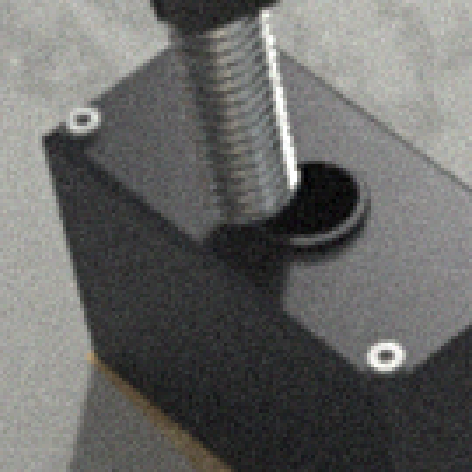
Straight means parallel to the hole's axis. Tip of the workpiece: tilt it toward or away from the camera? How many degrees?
Away, 3°

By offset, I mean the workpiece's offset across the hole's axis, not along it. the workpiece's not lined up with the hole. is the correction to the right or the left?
to the right

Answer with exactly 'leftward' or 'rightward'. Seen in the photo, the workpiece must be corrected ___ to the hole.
rightward

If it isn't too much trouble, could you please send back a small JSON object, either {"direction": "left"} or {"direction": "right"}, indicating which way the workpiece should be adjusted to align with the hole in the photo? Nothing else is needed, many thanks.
{"direction": "right"}
